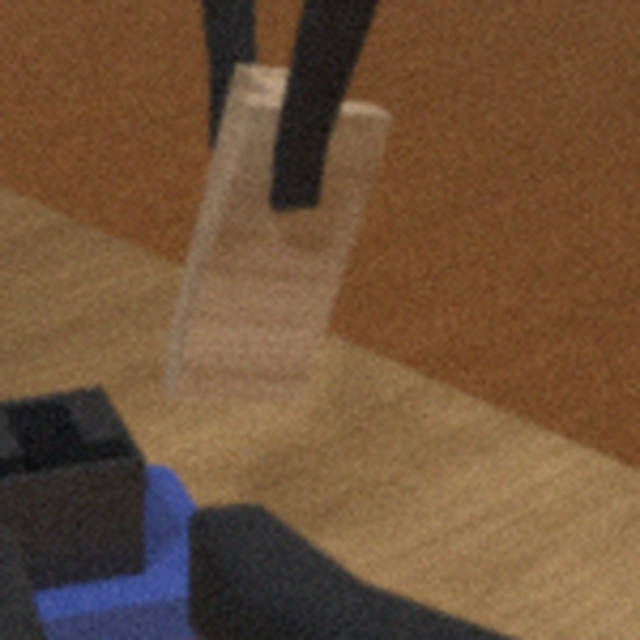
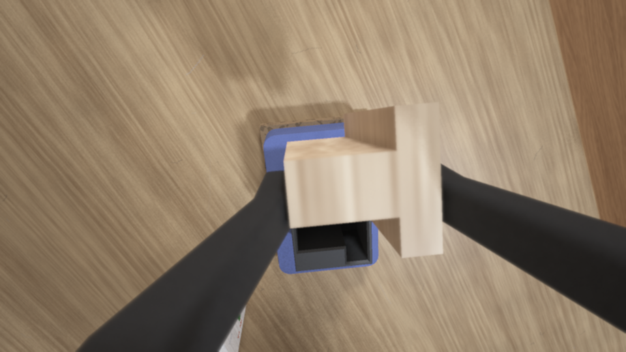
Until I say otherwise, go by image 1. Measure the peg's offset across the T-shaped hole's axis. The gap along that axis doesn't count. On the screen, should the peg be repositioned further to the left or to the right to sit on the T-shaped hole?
It should be repositioned further to the left.

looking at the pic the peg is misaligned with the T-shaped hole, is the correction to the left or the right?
to the left

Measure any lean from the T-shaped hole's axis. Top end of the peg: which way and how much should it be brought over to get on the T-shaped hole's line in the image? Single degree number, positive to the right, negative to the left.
-11°

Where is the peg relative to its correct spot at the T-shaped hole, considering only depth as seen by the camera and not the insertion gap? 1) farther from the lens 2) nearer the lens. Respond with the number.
1

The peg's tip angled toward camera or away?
toward
